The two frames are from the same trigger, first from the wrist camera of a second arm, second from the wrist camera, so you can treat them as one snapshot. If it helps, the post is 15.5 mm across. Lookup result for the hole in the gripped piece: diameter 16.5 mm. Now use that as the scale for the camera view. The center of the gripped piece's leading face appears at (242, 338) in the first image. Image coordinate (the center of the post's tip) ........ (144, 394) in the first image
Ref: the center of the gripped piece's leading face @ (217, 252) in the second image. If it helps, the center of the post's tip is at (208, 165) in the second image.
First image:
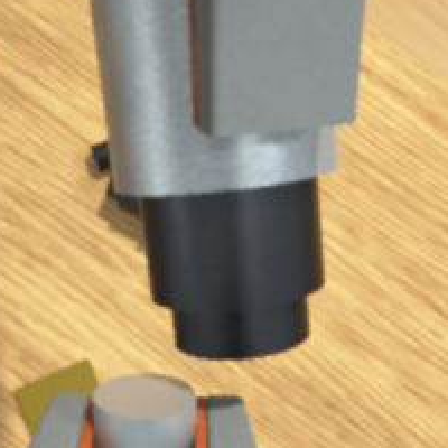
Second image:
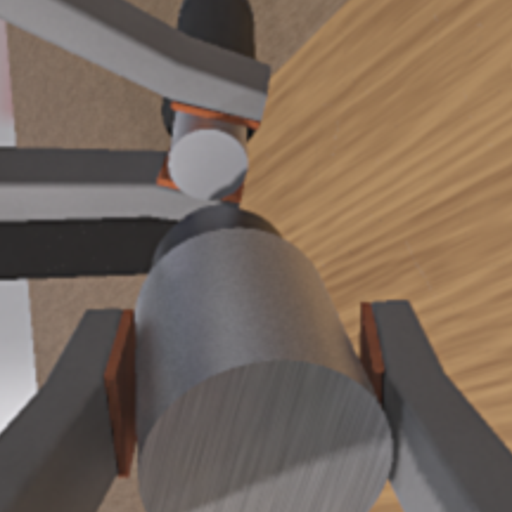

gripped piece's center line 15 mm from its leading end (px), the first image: (232, 242)
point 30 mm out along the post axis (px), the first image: (143, 198)
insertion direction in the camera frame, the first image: [-0.01, 0.94, 0.34]
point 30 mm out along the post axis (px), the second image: (204, 246)
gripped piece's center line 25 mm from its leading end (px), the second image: (232, 316)
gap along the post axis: 7 mm
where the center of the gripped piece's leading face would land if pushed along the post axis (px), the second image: (218, 233)
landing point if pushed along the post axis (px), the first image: (240, 381)
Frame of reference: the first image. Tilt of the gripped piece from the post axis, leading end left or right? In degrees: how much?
7° right
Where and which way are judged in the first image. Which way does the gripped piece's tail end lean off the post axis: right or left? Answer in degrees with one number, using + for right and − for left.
-7
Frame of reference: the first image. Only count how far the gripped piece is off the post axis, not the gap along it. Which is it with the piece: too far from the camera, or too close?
Too far from the camera, 5 mm.
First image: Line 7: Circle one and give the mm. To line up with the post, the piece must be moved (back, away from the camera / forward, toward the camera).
Forward, toward the camera, 5 mm
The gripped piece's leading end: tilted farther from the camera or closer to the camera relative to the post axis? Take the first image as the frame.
closer
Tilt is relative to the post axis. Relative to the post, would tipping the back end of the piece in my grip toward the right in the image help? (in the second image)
No
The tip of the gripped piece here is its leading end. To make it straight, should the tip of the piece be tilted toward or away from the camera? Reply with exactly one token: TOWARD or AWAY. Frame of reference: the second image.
TOWARD
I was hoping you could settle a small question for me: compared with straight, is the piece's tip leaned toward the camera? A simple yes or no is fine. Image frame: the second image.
No
